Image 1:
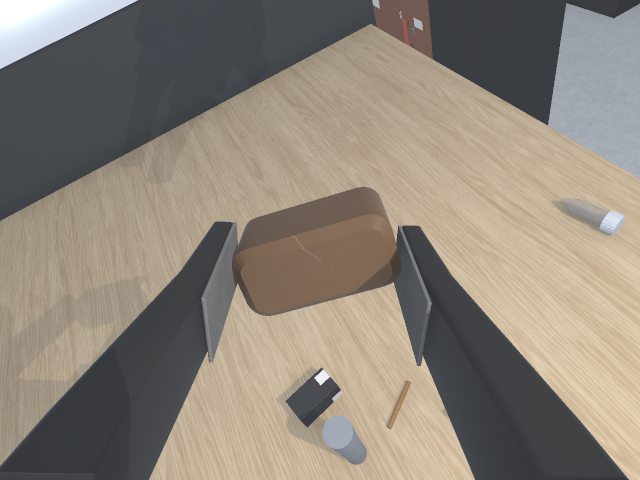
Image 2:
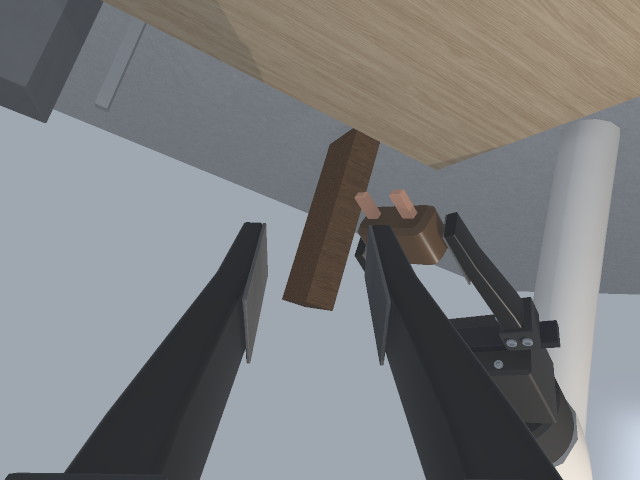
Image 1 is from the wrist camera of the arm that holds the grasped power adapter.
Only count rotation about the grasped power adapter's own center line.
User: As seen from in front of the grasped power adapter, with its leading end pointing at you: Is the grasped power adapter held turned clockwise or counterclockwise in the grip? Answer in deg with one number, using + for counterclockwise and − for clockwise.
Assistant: -18.8
